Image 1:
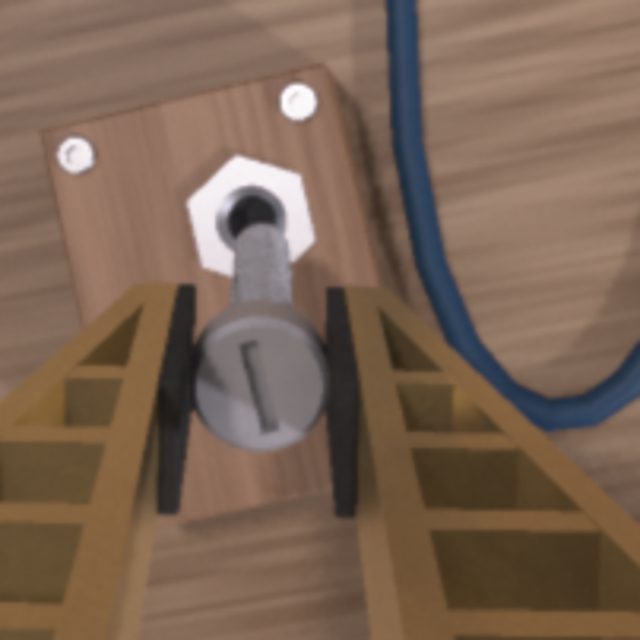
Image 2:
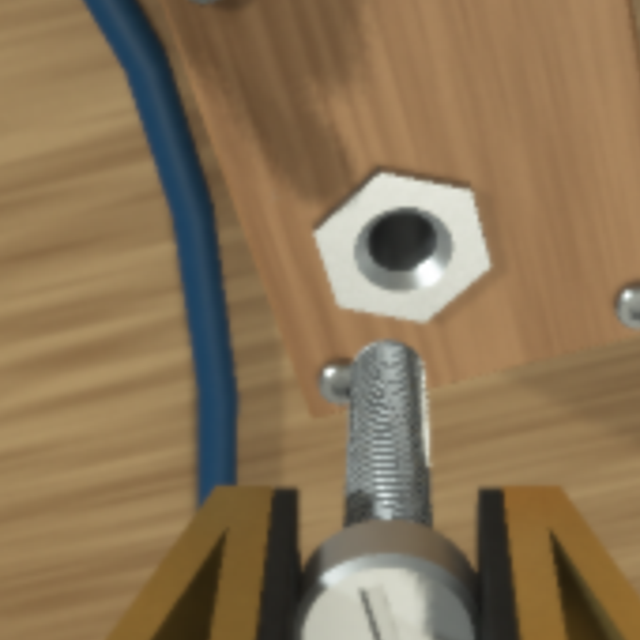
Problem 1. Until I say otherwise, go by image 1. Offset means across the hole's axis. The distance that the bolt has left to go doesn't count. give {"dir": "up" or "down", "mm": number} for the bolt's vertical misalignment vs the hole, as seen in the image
{"dir": "down", "mm": 3.2}
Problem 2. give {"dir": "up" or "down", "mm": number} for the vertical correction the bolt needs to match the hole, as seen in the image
{"dir": "up", "mm": 3.2}
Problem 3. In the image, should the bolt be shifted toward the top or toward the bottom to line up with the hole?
Toward the top
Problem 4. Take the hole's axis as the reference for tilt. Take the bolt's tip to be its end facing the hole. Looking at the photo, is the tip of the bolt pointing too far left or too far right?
It's pointing too far left.
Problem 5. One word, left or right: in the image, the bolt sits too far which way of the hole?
right
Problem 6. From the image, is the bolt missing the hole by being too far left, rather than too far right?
No
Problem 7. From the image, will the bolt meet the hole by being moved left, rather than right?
Yes
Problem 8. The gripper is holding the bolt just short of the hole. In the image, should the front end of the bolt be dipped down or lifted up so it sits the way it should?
down
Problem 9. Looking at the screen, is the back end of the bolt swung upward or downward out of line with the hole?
downward
